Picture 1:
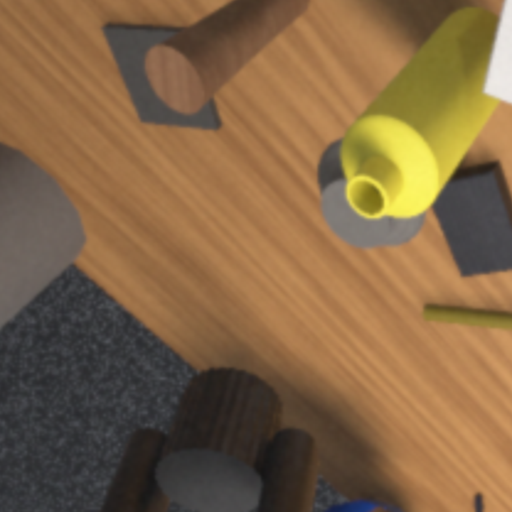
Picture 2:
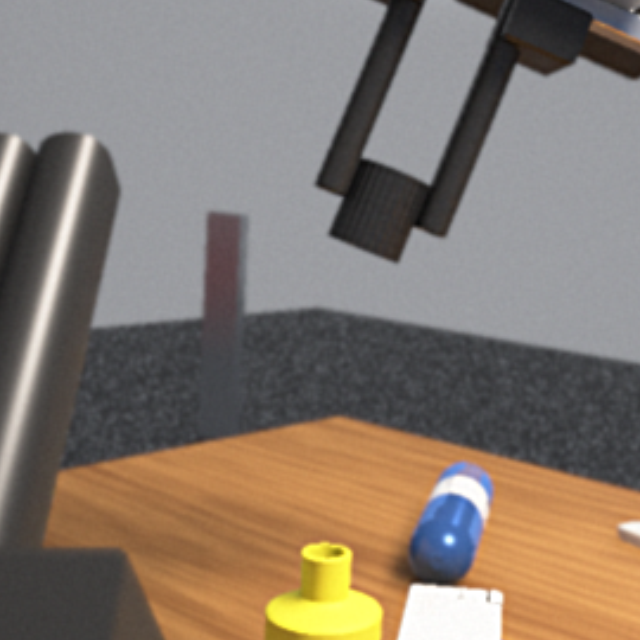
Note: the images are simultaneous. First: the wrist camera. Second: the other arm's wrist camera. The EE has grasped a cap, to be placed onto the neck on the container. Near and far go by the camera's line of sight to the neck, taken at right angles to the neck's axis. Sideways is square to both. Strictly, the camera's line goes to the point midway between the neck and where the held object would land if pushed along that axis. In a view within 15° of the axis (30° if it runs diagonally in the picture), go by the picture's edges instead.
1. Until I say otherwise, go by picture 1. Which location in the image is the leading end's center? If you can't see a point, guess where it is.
(234, 403)
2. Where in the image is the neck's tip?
(366, 197)
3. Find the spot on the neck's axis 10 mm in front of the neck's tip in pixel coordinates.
(349, 220)
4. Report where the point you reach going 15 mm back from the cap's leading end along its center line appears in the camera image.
(216, 463)
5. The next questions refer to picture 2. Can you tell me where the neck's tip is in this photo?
(326, 552)
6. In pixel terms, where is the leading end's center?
(362, 249)
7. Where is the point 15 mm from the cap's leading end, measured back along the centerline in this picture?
(387, 190)
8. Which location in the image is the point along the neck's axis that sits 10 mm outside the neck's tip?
(328, 510)
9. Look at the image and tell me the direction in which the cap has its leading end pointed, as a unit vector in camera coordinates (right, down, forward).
[-0.38, 0.92, -0.06]
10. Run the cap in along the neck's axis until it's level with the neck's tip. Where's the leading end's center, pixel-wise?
(347, 551)
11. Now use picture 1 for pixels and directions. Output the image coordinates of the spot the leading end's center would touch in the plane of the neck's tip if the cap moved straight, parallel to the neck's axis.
(385, 200)
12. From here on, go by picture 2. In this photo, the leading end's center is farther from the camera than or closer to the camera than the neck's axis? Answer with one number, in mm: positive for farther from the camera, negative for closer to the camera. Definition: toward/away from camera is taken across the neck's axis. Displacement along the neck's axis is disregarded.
0.6
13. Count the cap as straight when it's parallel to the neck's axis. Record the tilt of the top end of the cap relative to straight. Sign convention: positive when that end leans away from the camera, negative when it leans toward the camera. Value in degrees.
6°
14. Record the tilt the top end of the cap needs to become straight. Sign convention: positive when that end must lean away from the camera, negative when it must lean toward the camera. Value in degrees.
-6°
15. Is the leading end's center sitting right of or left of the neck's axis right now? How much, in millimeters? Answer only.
right, 5.0 mm
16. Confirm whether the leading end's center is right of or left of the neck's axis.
right
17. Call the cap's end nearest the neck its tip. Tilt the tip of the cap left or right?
Right
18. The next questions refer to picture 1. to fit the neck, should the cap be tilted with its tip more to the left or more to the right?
right
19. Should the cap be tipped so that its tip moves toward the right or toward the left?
Its tip should move toward the right.
